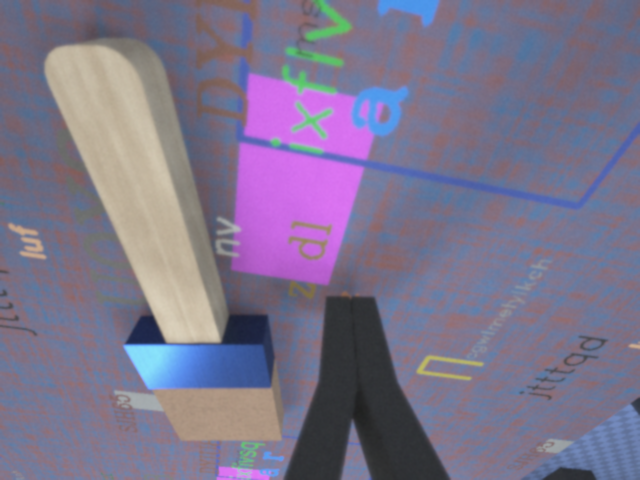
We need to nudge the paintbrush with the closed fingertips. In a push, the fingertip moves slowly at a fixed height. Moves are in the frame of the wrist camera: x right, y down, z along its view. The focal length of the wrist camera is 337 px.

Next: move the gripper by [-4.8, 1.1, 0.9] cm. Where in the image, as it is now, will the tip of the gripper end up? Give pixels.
[208, 344]

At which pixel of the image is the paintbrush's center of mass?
[203, 340]

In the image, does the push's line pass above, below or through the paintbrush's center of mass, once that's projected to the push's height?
Through it

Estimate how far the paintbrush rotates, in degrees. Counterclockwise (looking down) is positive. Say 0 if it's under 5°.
0
